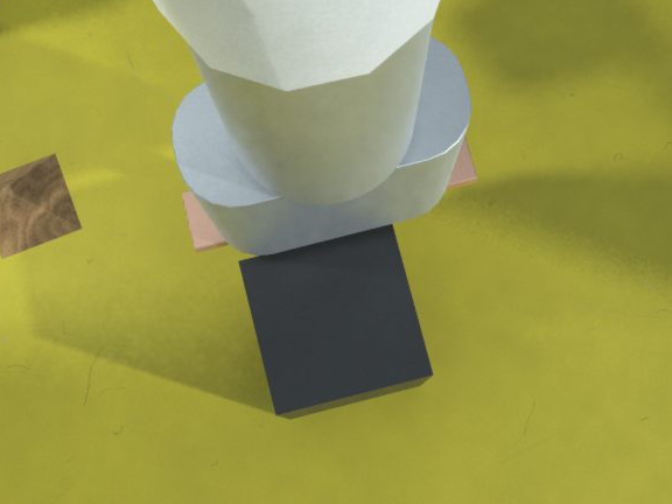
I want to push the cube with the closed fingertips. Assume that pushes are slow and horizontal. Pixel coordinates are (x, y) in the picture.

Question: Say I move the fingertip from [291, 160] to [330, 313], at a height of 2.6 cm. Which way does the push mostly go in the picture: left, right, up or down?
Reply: down

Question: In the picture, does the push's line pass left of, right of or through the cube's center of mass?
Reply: Through it

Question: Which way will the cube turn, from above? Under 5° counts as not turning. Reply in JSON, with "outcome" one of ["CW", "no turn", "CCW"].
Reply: {"outcome": "no turn"}
